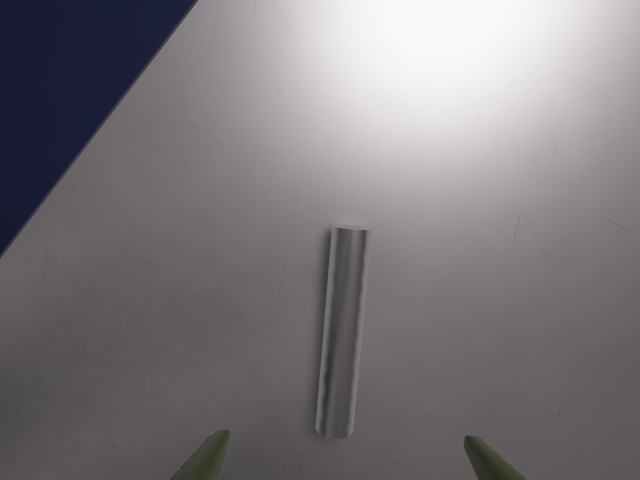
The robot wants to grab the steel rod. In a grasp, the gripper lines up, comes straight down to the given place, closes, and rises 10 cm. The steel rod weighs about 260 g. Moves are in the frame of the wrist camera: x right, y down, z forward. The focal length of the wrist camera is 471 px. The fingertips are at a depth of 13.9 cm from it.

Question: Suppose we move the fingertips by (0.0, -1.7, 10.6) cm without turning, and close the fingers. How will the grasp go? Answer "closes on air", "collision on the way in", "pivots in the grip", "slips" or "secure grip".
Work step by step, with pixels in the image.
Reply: Open fingertips: (269, 319) and (402, 322)
Their height above the table: 0.6 cm
Way in: clear.
The fingers overlap it by 1.4 cm from their tips.
Width at the pads: 1.9 cm
Once gripped, the pads press on it head-on.
Weight: about 260 g
Center of mass: (342, 330), 0.4 cm horizontally from the middle of where it's gripped
The pads can hold that.
Answer: secure grip

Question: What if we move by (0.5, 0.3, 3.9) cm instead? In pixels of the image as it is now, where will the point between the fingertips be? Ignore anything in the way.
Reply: (354, 403)

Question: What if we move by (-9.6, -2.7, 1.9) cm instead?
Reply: (56, 335)

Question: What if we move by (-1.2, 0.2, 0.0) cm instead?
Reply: (305, 448)
